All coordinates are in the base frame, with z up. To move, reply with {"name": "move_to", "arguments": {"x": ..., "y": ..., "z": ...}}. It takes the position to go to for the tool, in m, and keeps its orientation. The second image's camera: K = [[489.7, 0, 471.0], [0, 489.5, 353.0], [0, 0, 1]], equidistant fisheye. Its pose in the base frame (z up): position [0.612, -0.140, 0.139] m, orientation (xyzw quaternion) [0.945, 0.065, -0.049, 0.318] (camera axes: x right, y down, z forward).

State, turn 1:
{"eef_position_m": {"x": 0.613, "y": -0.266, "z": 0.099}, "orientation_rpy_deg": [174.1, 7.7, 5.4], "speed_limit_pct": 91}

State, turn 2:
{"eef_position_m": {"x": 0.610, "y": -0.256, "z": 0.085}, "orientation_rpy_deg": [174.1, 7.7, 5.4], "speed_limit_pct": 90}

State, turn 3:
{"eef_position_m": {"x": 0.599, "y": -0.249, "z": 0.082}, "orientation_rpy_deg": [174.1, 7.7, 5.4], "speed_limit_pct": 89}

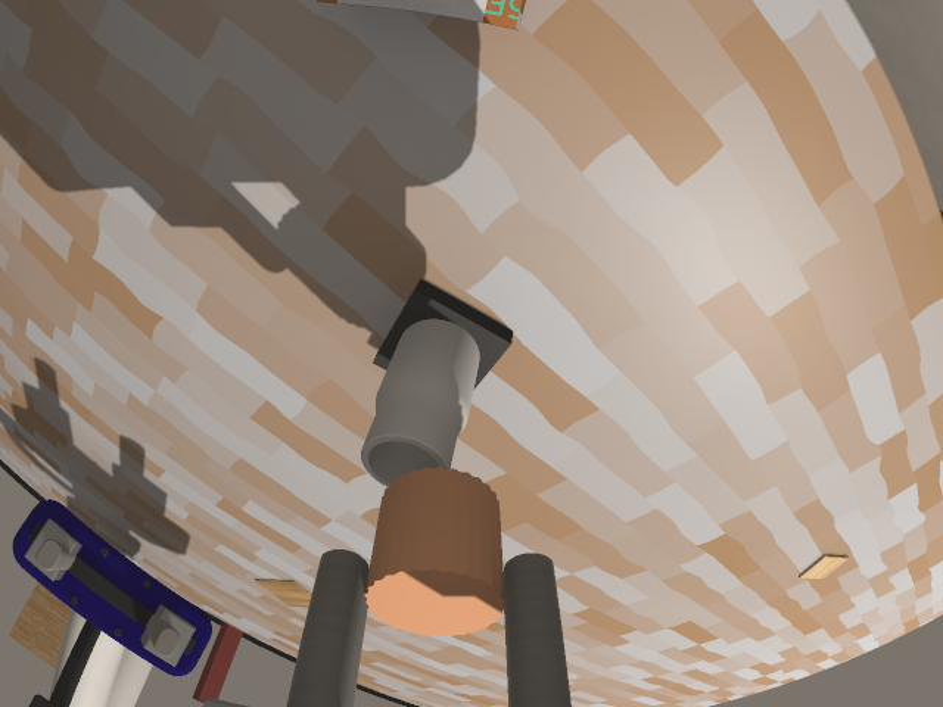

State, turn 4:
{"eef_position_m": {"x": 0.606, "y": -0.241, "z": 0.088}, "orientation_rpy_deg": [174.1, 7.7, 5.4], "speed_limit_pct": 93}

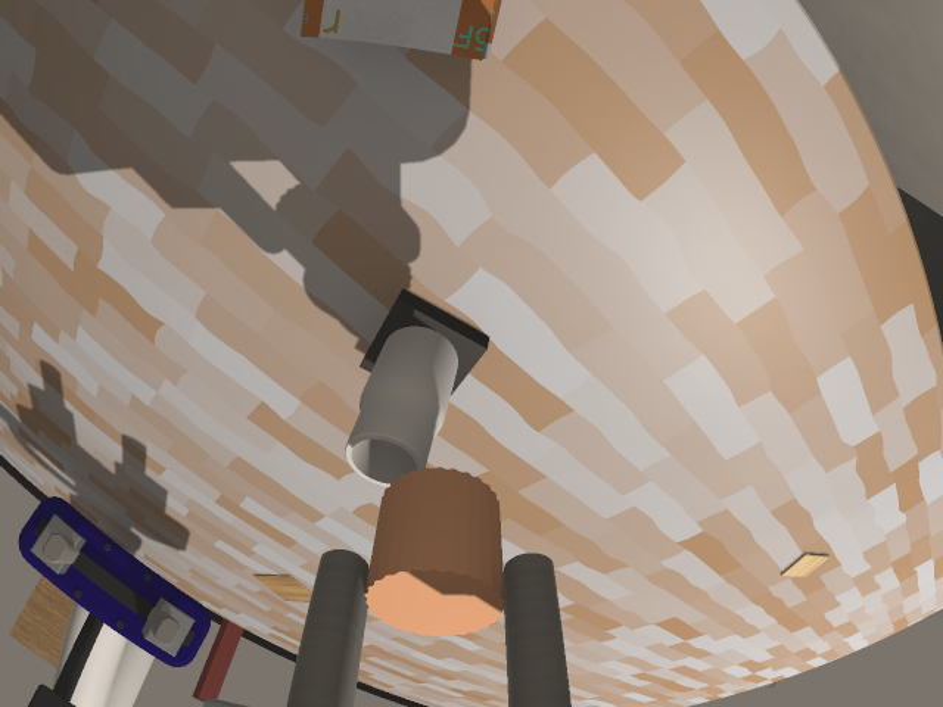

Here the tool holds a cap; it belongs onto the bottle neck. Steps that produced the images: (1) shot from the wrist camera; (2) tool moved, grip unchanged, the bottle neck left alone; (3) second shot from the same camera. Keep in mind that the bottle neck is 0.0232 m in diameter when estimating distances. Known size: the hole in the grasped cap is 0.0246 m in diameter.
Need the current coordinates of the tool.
{"x": 0.606, "y": -0.241, "z": 0.088}
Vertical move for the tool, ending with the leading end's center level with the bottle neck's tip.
{"name": "move_to", "arguments": {"x": 0.606, "y": -0.241, "z": 0.075}}
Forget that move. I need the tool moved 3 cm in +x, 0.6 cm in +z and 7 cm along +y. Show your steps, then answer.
Now at {"x": 0.606, "y": -0.241, "z": 0.088}
Move by {"x": 0.030, "y": 0.070, "z": 0.006}
x: 0.606 + 0.030 = 0.636
y: -0.241 + 0.070 = -0.171
z: 0.088 + 0.006 = 0.094
Answer: {"name": "move_to", "arguments": {"x": 0.636, "y": -0.171, "z": 0.094}}
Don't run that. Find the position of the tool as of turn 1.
{"x": 0.613, "y": -0.266, "z": 0.099}
